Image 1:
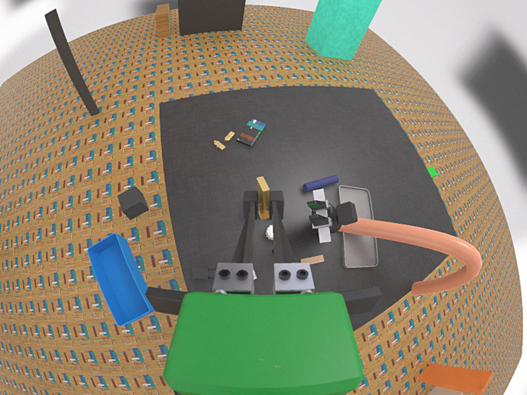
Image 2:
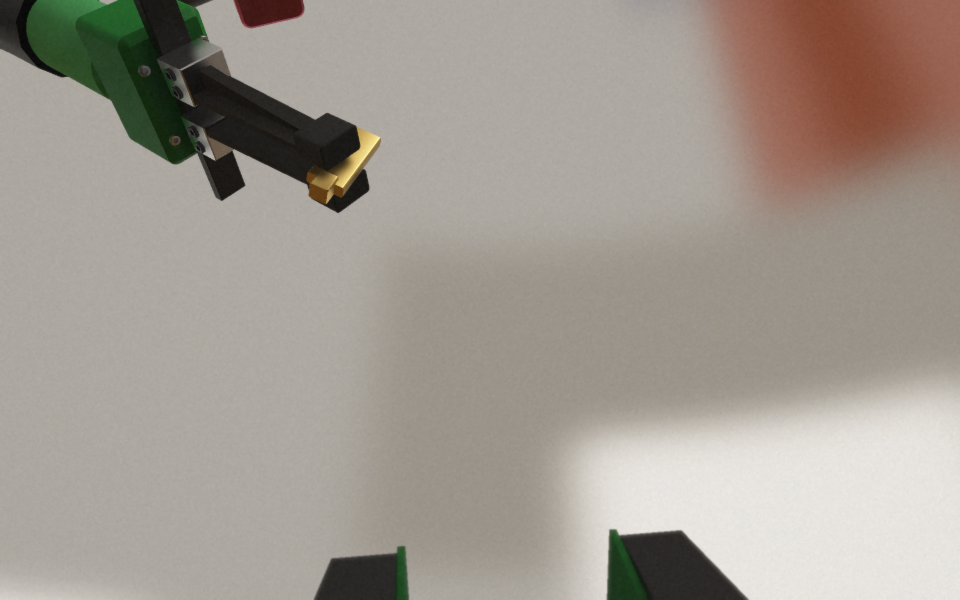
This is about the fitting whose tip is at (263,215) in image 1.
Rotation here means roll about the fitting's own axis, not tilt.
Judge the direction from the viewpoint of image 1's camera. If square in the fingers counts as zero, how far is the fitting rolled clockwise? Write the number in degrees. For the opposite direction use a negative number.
-20
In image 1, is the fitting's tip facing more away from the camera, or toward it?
away
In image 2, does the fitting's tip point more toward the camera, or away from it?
toward
